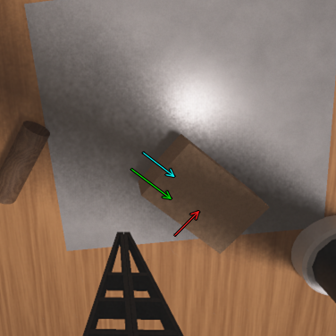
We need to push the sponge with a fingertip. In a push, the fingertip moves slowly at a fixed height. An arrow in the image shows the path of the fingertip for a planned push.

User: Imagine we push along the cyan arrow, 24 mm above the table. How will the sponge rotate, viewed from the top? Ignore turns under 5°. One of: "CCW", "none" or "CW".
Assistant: none
